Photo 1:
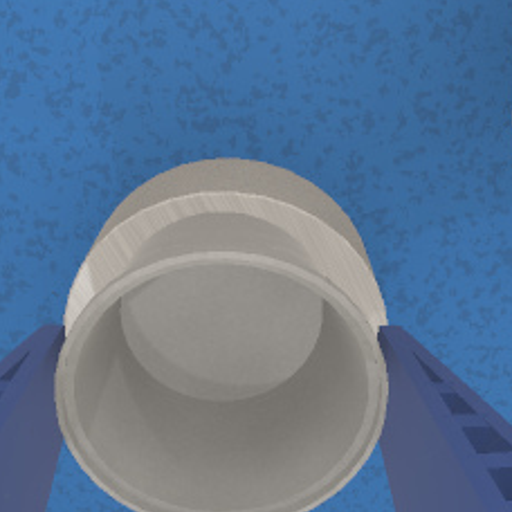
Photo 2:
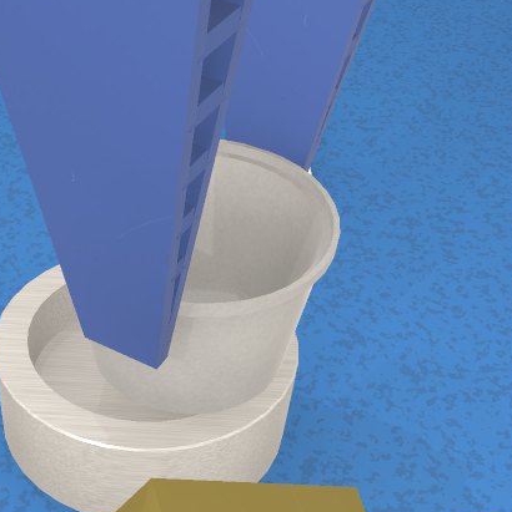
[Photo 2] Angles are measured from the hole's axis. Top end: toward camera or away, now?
toward
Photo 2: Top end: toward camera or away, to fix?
away
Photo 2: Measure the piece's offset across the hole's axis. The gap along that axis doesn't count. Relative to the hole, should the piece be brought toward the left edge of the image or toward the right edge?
It should be brought toward the left edge.
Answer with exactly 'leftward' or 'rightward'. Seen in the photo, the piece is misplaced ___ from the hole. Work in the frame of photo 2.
rightward
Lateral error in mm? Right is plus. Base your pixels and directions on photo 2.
8.3 mm
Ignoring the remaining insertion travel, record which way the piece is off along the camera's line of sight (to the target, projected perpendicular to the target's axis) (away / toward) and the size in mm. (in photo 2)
Toward, 3.8 mm
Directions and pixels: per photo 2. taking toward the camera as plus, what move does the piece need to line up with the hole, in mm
-3.8 mm
